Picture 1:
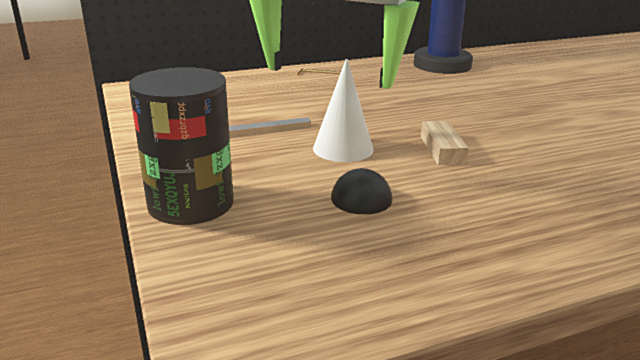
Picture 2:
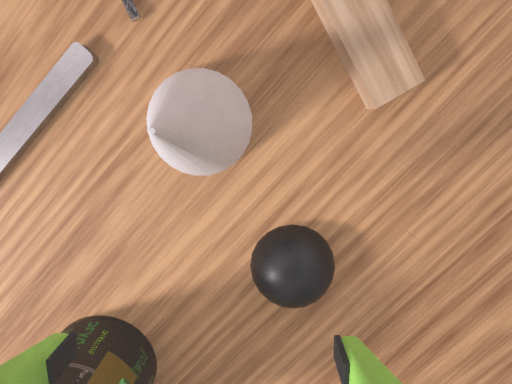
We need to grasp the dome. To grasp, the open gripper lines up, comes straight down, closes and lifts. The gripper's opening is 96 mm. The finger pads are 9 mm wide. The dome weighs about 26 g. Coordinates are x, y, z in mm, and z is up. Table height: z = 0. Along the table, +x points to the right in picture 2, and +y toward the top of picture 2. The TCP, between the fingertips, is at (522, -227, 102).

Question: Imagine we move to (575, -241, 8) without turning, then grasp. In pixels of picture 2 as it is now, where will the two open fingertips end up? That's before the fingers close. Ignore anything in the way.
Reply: (236, 272) and (388, 273)

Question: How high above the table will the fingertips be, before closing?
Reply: 8 mm

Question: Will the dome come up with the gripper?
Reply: Yes.

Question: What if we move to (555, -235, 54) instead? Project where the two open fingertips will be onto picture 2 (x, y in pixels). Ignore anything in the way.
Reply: (190, 299) and (380, 300)

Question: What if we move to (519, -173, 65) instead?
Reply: (98, 183) and (314, 183)

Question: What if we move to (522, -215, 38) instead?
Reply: (133, 250) and (311, 252)

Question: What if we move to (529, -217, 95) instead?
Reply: (100, 309) and (349, 311)
